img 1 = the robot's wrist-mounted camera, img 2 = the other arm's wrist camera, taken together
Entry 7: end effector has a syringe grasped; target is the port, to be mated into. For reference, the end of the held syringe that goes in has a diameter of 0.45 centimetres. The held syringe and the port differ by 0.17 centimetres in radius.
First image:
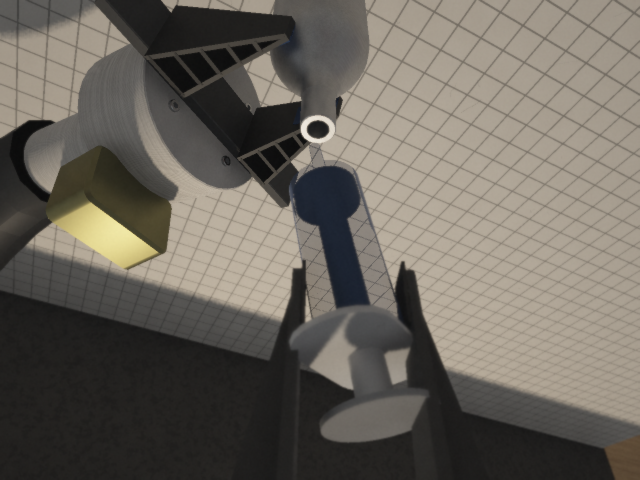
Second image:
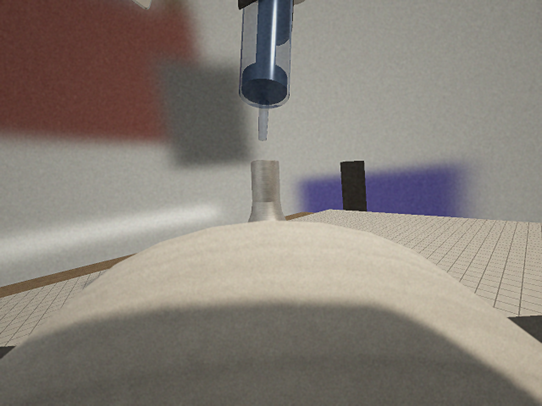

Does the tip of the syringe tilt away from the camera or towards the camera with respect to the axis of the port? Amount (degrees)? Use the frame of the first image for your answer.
away, 1 degree
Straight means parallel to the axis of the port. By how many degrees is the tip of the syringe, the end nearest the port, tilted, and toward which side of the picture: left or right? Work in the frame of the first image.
10° to the left
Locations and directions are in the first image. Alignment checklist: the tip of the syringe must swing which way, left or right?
right
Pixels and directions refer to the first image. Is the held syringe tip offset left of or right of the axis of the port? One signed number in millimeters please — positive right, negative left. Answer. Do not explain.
-1
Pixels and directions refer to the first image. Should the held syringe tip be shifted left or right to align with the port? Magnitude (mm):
right, 1 mm
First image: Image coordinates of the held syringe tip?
(314, 146)
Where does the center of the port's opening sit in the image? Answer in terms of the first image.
(318, 129)
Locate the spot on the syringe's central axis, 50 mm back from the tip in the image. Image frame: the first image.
(343, 267)
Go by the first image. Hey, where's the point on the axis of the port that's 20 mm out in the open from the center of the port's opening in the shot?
(317, 169)
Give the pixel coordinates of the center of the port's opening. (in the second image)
(264, 161)
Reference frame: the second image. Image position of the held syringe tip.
(262, 139)
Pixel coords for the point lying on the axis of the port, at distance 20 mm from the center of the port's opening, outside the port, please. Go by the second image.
(263, 113)
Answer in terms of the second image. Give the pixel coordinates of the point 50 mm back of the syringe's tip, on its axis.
(267, 27)
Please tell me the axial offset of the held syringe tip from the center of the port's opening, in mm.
9 mm
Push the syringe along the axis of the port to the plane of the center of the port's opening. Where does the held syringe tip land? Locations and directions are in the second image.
(263, 161)
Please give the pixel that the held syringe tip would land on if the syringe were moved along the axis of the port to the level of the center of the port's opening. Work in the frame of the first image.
(314, 129)
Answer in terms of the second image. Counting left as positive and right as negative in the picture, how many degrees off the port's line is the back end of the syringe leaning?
-4°
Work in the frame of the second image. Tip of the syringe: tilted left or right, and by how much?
Left by 4°
